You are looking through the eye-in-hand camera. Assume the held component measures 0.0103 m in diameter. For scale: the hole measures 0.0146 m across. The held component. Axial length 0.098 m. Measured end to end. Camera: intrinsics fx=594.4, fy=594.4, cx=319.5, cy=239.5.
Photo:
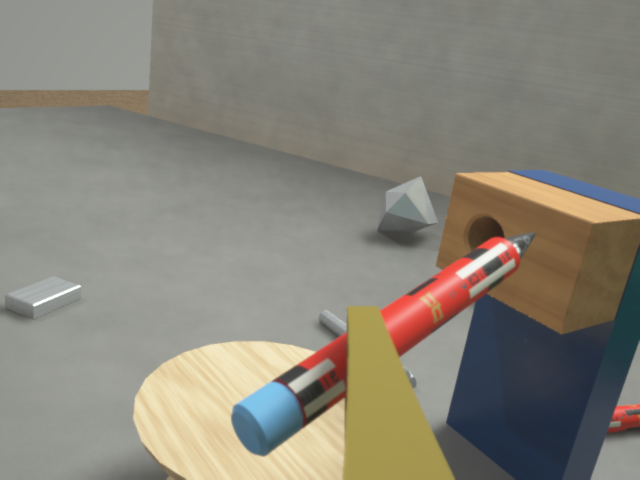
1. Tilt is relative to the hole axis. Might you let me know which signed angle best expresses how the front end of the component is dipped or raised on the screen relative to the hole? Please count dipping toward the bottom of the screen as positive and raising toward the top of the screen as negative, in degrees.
-17°

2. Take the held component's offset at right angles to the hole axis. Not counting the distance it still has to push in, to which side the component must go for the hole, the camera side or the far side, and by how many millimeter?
To the far side, 26 mm.

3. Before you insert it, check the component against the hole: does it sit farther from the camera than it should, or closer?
Closer

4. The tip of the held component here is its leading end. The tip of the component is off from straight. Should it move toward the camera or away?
toward

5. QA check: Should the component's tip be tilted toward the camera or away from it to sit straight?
The tip should be tilted 3° toward the camera.
